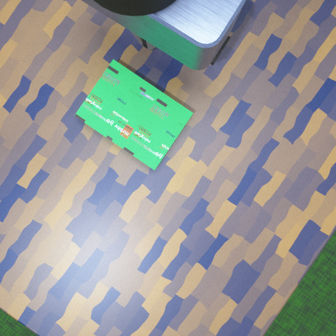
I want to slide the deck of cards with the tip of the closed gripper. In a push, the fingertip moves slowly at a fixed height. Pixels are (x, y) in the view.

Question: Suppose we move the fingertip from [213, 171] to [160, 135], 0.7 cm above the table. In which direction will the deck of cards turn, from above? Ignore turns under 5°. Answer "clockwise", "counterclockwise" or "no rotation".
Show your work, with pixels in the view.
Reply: In the view, it goes mostly left.
The center of mass is at [134, 115].
The push's line passes through the center of mass.
Pushing left, through the center of mass, slides it with almost no turn.
Answer: no rotation
